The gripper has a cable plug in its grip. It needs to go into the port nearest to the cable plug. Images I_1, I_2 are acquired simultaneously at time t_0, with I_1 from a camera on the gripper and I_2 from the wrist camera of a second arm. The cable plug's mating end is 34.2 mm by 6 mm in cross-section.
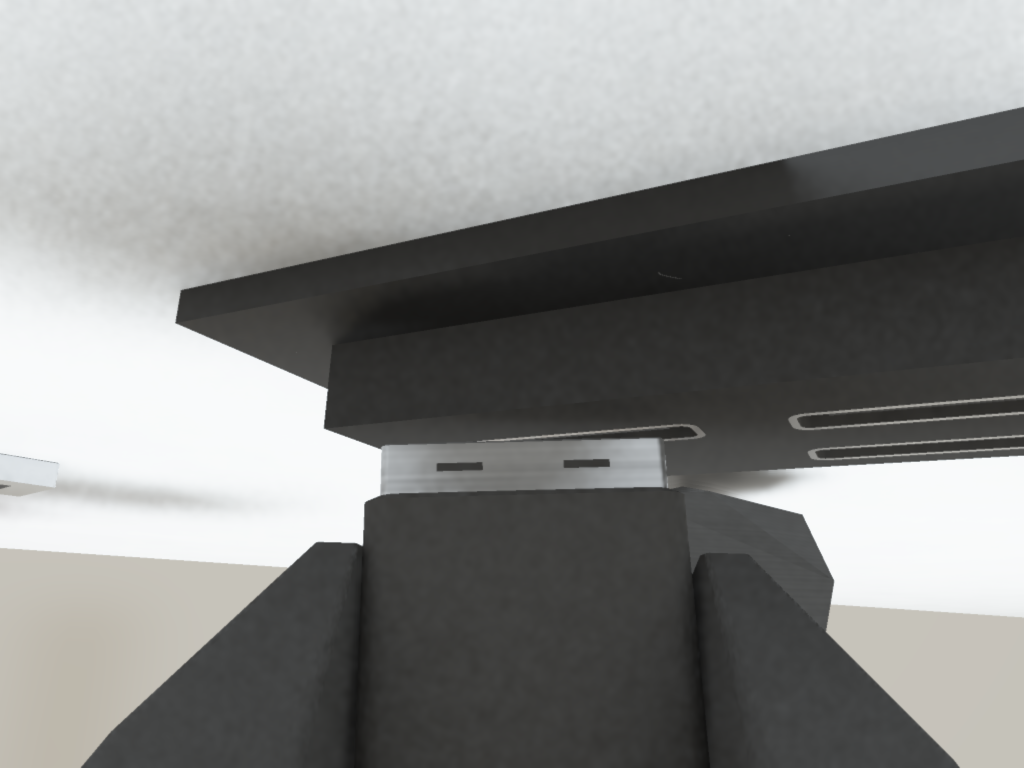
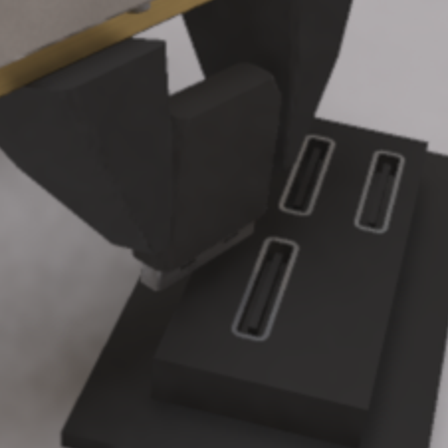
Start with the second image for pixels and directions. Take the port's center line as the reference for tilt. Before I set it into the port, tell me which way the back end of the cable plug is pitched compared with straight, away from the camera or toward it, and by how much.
Away from the camera by 3°

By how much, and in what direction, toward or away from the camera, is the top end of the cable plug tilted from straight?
3° away from the camera

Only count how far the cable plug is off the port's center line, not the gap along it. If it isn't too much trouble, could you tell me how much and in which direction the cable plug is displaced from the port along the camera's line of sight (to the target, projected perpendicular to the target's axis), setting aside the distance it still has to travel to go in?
2.9 mm away from the camera

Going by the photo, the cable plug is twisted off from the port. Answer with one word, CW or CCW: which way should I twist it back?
CCW

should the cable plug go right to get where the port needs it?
yes

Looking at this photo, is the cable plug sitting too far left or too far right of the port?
It's sitting too far left.

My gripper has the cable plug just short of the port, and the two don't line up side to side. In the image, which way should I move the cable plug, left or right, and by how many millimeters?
Right, 16.4 mm
